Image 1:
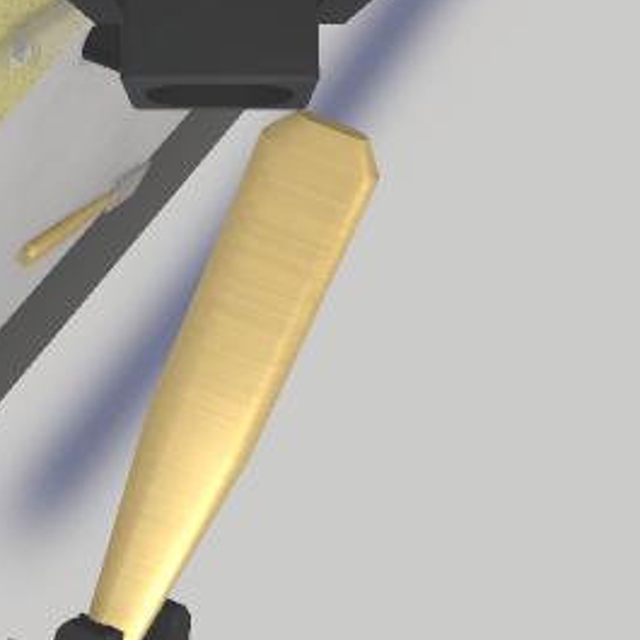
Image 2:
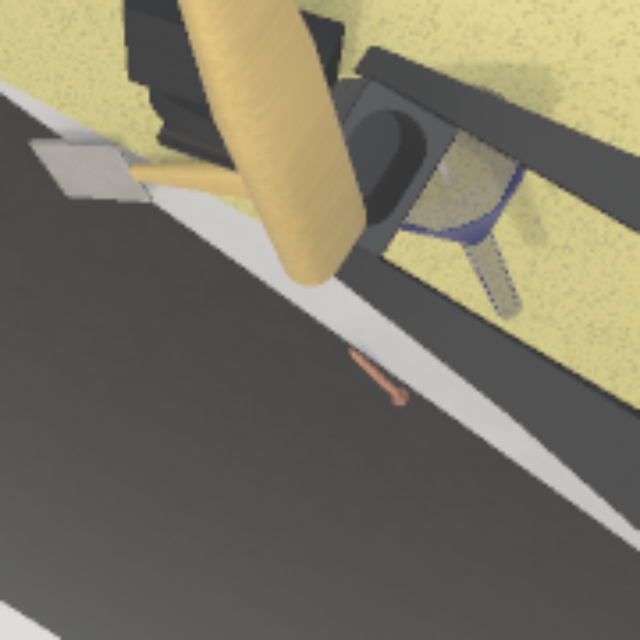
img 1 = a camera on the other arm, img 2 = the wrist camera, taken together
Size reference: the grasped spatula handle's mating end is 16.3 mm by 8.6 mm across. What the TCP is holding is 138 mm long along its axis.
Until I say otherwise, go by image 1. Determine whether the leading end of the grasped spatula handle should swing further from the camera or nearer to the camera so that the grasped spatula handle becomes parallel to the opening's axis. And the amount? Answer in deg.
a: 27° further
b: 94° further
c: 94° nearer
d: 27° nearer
a
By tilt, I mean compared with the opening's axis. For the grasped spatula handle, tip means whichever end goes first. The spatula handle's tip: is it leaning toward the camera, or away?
toward
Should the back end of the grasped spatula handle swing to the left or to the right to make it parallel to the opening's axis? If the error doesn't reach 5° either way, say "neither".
right
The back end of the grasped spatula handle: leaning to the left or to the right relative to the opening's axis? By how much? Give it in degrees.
22° left
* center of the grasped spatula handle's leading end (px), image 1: (333, 124)
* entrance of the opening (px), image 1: (219, 96)
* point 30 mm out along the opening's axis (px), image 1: (219, 336)
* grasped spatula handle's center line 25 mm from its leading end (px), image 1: (261, 290)
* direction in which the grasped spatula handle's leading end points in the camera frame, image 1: [0.35, -0.89, -0.29]
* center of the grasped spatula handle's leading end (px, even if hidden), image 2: (329, 250)
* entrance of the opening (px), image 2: (375, 168)
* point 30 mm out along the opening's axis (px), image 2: (396, 185)
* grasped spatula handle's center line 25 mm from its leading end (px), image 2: (300, 174)
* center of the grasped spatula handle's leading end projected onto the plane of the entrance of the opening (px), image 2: (327, 246)
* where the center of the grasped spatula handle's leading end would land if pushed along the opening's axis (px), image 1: (332, 96)
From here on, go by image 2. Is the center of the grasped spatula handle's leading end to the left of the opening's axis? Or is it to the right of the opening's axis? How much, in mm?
7.3 mm left
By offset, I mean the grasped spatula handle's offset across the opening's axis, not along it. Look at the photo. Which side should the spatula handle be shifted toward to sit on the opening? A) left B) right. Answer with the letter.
B
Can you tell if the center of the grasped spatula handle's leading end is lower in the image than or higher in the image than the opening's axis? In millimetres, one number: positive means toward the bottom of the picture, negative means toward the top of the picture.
12.4
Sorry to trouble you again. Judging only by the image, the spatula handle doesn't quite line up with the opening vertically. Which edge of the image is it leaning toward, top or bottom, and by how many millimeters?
Bottom, 12.4 mm
